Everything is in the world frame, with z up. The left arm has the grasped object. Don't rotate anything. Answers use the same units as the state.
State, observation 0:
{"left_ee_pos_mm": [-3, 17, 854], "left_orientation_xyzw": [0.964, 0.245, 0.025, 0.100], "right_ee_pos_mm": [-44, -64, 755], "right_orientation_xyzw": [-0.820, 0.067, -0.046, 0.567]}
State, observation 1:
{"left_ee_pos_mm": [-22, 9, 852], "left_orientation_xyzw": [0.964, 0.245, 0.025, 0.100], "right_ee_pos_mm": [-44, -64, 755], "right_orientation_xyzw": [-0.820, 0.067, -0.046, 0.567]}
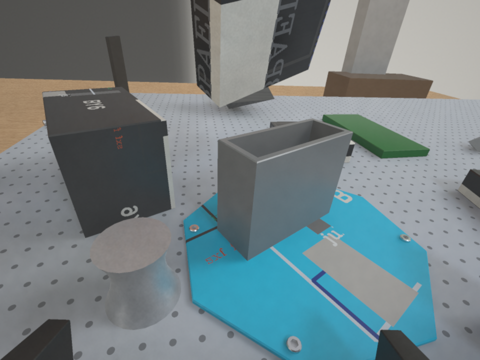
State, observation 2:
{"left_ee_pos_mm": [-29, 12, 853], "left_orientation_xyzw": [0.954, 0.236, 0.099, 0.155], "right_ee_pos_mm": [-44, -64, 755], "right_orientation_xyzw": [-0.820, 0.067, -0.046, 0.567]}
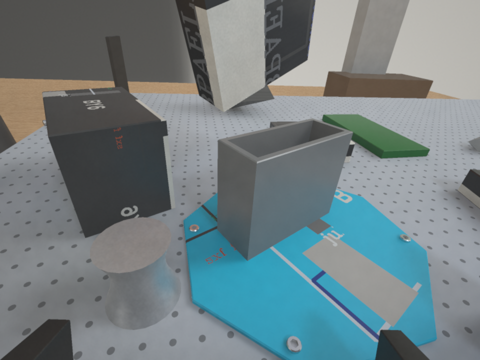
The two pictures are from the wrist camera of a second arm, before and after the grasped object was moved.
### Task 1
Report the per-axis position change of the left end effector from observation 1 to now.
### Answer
[-7, 3, 1]
